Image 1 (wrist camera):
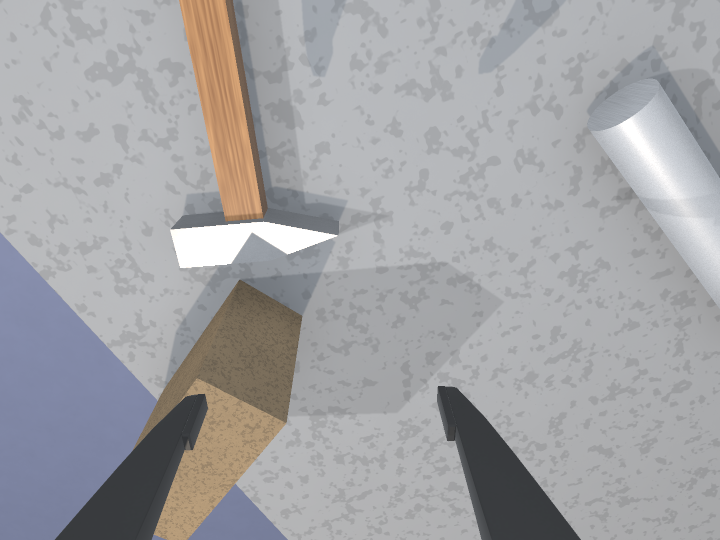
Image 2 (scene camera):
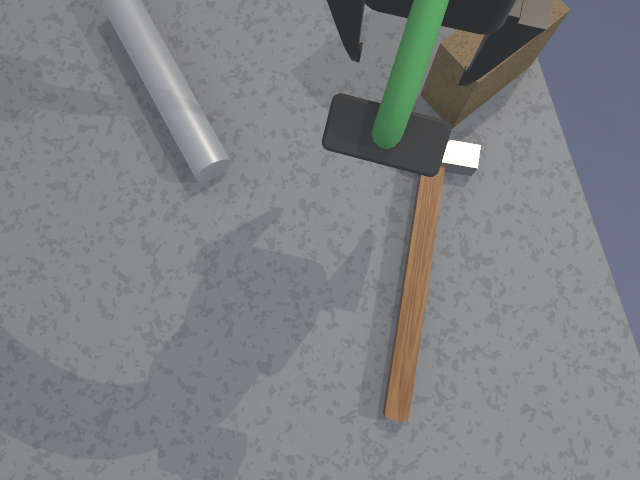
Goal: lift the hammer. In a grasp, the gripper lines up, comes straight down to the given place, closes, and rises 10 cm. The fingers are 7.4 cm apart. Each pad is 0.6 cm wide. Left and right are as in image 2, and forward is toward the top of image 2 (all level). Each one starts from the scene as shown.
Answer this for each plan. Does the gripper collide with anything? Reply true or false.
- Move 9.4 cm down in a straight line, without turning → false
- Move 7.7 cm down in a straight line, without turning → false
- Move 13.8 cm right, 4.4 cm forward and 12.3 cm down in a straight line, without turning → true
